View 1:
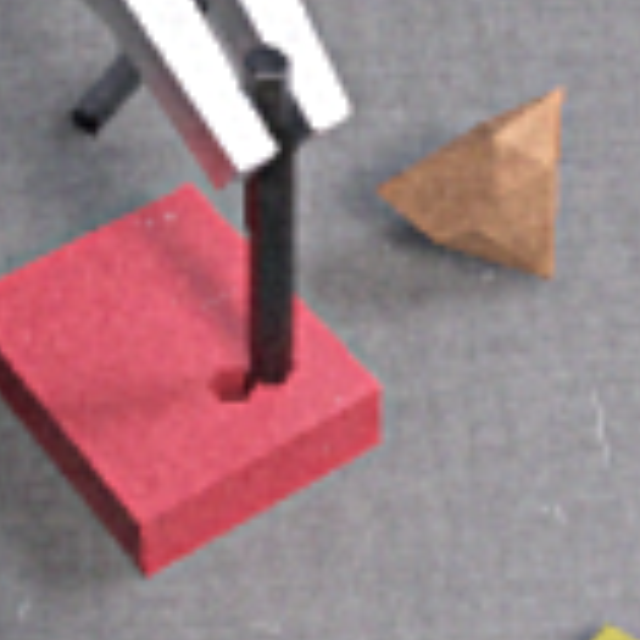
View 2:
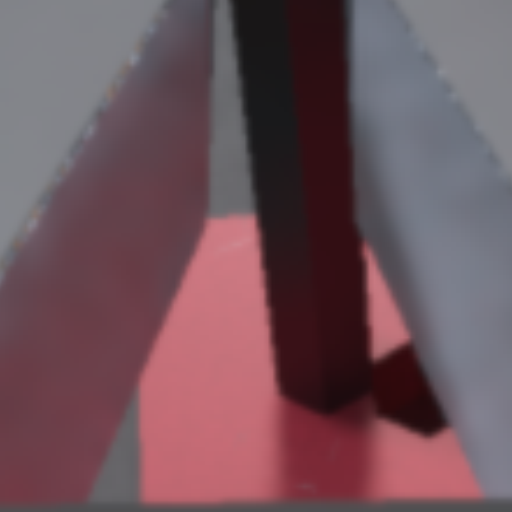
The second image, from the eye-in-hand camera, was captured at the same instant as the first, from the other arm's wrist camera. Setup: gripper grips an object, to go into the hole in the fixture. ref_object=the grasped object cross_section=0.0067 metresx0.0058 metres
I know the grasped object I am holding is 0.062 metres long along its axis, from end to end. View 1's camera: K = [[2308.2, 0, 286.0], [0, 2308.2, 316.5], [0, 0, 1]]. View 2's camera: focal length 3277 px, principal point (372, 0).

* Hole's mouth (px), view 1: (232, 385)
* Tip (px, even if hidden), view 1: (272, 371)
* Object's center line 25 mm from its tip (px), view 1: (270, 255)
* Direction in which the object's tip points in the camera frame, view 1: [0.00, 0.65, 0.76]
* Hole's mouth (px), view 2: (425, 385)
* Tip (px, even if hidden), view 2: (325, 371)
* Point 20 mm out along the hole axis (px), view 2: (417, 215)
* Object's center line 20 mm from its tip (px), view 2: (309, 200)
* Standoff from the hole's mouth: 0.1 mm
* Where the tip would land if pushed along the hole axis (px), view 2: (325, 372)
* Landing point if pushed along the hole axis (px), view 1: (272, 372)
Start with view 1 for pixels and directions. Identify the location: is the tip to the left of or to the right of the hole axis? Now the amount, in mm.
5.7 mm right
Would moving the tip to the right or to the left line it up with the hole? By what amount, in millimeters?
5.7 mm left
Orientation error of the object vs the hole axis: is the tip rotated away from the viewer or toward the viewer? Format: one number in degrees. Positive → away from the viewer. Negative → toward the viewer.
0.0
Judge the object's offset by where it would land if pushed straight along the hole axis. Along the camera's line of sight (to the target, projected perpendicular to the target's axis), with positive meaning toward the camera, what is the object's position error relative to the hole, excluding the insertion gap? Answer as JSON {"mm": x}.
{"mm": -2.2}
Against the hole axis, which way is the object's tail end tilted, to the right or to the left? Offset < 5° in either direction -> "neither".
neither
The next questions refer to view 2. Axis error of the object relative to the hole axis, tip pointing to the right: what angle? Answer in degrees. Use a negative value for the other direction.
0.0
